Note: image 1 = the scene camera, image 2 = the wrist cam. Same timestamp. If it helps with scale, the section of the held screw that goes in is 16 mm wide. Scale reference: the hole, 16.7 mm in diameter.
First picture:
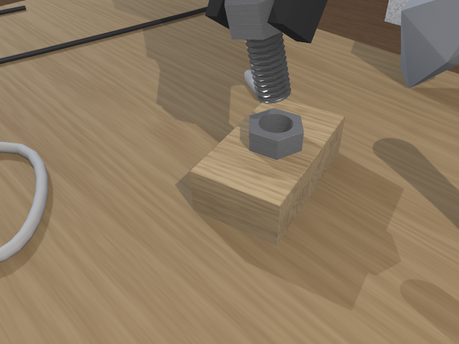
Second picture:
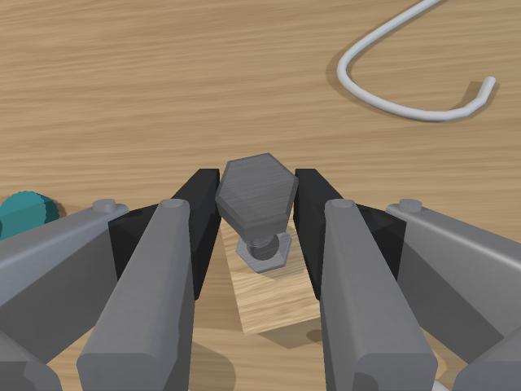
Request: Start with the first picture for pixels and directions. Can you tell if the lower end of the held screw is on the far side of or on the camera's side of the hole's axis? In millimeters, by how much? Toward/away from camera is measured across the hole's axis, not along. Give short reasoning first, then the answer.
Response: The first picture: tip at (273, 95), hole at (275, 123)
The second picture: tip at (257, 231), hole at (262, 243)
Let g be the gap along the axis, d the offset away from the first picture's camera, and s the offset to the right in the first picture
s ≈ -1.6 mm
In the first picture it looks 12.5 mm out along the axis: 0.84 g + 0.54 d = 12.5
In the second picture it looks 5.6 mm out along the axis: 0.22 g - 0.98 d + 0.05 s = 5.6
Solving: g = 16.3 mm, d = -2.1 mm
=> Camera's side, 2.1 mm
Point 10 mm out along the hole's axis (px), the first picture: (276, 104)
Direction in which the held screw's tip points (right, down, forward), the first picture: [0.21, 0.77, 0.60]
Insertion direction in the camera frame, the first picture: [0.02, 0.77, 0.64]
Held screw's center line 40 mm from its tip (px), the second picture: (257, 195)
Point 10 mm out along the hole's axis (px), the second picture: (259, 240)
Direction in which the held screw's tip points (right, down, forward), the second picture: [0.00, 0.39, 0.92]
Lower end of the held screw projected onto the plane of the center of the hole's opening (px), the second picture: (262, 238)
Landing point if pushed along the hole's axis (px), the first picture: (272, 125)
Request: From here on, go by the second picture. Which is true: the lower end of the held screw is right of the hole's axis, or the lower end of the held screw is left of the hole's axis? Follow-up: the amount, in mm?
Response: Left, 0.1 mm
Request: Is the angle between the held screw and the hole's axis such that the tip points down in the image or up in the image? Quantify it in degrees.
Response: Down, 7 degrees
